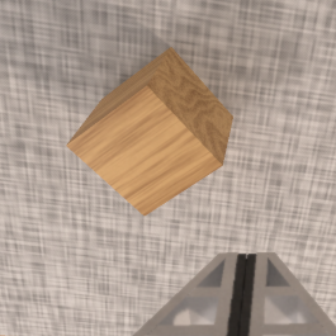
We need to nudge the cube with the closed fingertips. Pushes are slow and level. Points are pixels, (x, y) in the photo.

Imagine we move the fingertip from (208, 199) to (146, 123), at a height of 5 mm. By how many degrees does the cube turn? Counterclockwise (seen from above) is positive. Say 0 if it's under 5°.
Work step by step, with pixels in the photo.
In the photo, it goes mostly up.
The center of mass is at (158, 129). Projected to the push's height, it's at (166, 112).
The push's line passes left of the center of mass.
Pushing up, left of the center of mass, turns it clockwise.
Answer: -36
